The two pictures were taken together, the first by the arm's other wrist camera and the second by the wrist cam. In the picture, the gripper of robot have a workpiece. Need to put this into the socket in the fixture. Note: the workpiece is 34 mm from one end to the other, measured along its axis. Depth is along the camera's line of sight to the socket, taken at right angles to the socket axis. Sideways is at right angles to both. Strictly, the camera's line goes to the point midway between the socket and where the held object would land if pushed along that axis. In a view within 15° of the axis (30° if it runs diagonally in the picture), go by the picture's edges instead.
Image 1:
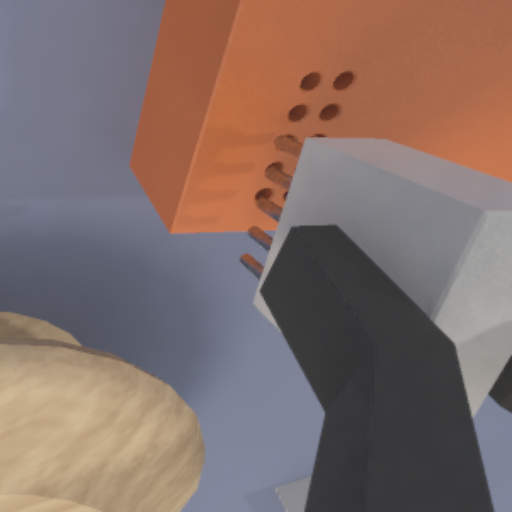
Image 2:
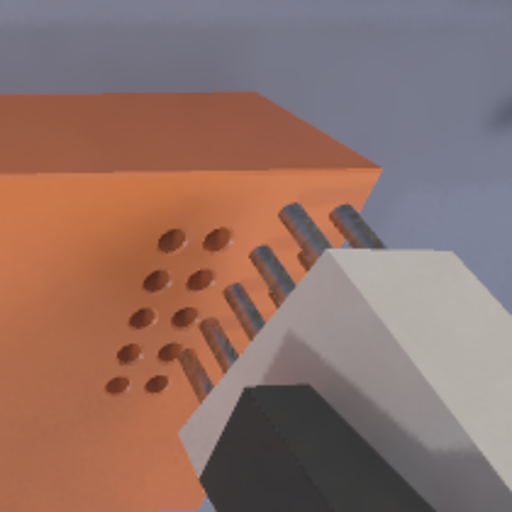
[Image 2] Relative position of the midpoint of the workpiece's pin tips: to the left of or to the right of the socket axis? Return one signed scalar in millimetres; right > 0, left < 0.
+8.7
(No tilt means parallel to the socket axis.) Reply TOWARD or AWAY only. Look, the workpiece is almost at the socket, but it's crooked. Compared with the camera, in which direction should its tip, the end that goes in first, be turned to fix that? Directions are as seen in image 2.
AWAY
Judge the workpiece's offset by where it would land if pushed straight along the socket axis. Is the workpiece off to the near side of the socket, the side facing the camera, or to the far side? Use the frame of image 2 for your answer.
near
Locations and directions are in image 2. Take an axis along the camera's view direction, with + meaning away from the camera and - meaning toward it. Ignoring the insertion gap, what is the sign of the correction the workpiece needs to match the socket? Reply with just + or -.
+
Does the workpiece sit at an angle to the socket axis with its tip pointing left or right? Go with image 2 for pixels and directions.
right
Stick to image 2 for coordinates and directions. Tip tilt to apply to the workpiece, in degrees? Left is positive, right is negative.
+9°
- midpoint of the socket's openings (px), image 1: (301,143)
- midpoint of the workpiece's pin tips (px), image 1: (277,203)
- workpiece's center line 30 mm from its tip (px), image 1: (442,308)
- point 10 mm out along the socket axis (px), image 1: (340,175)
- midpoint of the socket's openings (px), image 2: (164,319)
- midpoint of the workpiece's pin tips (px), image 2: (255,290)
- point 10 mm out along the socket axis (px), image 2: (206,371)
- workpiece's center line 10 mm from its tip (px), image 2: (301,362)
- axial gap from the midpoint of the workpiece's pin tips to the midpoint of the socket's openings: 5.9 mm
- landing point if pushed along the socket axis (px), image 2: (226,262)
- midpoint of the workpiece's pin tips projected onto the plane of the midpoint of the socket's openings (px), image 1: (258,183)
